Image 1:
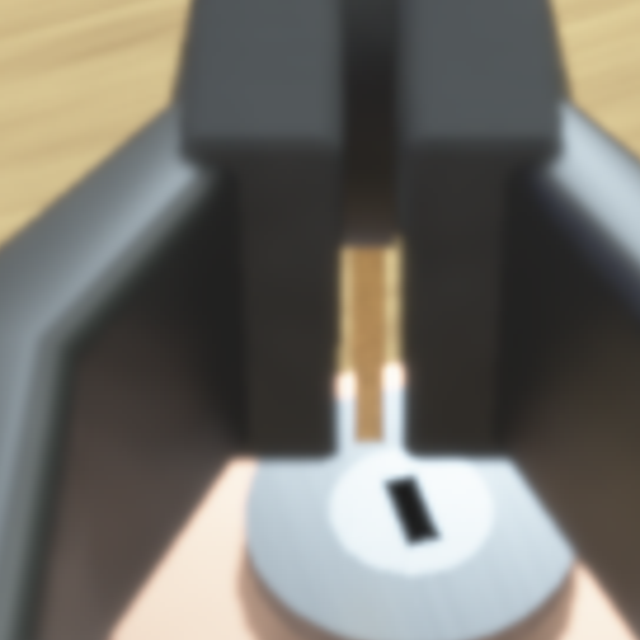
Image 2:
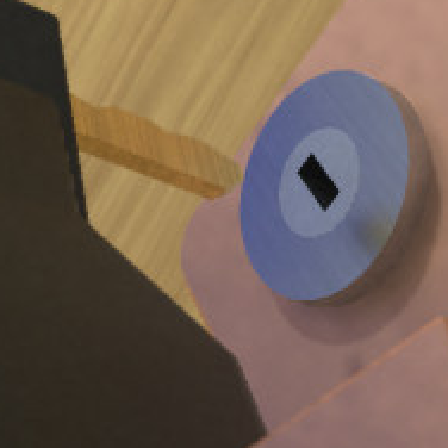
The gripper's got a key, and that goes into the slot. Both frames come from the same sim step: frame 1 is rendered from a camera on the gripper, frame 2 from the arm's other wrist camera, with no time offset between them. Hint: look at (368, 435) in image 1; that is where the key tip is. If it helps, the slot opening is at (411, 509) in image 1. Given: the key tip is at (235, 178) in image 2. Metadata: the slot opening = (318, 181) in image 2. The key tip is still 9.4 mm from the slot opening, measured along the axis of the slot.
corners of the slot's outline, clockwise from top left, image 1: (379, 480), (416, 471), (444, 540), (406, 549)
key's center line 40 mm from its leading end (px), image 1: (369, 24)
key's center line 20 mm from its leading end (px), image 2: (88, 122)
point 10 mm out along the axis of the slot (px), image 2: (249, 154)
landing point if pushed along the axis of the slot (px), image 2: (299, 203)
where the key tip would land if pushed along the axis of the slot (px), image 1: (368, 516)
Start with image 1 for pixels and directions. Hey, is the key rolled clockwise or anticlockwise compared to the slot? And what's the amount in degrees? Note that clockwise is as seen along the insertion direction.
clockwise, 16°
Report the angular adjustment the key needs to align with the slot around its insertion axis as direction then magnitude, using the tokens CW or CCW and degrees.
CCW 16
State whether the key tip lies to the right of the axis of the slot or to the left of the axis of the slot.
left
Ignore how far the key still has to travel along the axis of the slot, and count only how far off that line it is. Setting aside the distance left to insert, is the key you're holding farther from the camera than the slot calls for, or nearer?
Nearer
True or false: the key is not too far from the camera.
True
